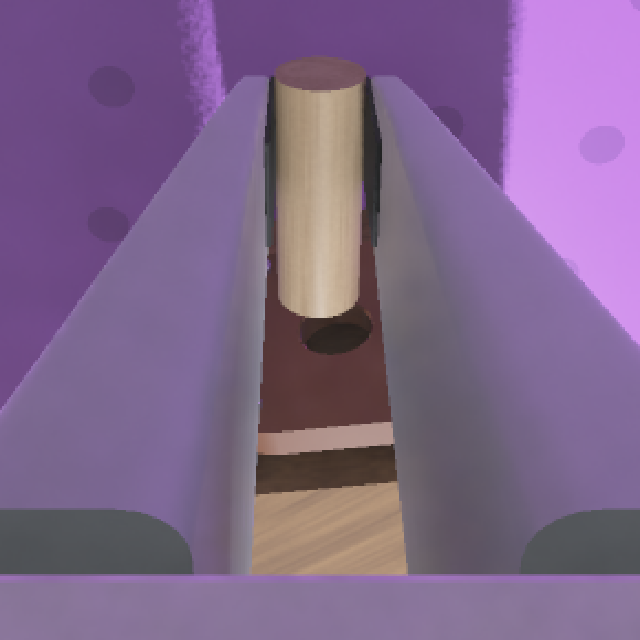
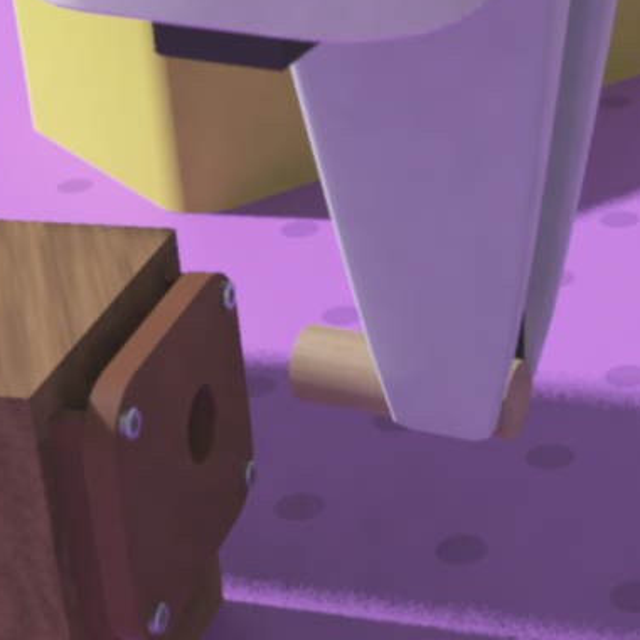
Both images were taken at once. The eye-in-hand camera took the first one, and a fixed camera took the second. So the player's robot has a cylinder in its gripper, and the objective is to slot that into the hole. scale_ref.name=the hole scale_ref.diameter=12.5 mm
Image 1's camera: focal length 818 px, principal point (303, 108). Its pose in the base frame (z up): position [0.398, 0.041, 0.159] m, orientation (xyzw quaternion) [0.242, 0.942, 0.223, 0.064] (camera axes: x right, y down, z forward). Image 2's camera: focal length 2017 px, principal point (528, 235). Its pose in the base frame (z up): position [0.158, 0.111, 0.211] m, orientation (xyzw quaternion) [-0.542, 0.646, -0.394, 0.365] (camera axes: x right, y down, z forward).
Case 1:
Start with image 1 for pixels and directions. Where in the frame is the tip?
(318, 291)
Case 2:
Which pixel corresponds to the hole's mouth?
(335, 326)
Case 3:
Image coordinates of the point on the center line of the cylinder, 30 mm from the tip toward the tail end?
(319, 108)
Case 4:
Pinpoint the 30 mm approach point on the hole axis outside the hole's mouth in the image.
(309, 180)
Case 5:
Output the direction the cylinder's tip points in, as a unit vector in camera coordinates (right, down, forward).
[0.00, 0.91, 0.42]
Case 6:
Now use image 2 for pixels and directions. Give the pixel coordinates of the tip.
(306, 361)
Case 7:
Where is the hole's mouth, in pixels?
(203, 425)
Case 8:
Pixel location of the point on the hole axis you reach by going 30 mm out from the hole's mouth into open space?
(384, 438)
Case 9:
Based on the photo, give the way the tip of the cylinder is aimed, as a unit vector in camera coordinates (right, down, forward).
[-0.94, -0.14, 0.32]
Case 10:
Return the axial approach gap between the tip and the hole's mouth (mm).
18 mm
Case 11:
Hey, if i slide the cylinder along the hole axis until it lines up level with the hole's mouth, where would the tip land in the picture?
(195, 354)
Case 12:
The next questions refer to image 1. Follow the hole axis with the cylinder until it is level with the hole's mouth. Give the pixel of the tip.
(334, 381)
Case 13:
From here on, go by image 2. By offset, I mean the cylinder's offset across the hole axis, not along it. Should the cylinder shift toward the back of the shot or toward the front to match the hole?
Toward the back
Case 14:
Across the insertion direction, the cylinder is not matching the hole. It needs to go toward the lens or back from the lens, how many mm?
Back from the lens, 6 mm.
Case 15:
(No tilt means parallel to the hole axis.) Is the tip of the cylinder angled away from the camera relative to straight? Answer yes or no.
yes
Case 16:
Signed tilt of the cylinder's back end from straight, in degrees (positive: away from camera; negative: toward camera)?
-6°
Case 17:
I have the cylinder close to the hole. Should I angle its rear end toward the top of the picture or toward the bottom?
Top
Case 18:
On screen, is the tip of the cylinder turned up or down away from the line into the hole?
up
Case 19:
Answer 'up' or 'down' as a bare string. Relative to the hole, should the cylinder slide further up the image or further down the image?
down
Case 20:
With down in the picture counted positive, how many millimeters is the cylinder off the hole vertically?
-11 mm
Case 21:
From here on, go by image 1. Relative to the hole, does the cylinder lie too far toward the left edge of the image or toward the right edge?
It lies too far toward the left edge.
